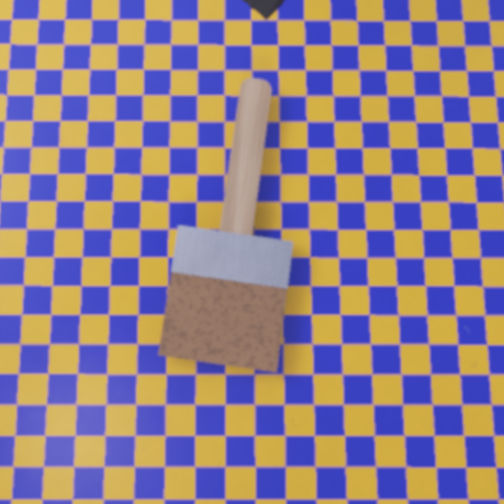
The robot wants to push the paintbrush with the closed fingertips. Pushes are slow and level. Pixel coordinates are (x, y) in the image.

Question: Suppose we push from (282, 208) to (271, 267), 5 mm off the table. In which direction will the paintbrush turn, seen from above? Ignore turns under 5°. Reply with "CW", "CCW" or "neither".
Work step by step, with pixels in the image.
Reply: In the image, it goes mostly down.
The center of mass is at (232, 251).
The push's line passes right of the center of mass.
Pushing down, right of the center of mass, turns it clockwise.
Answer: CW
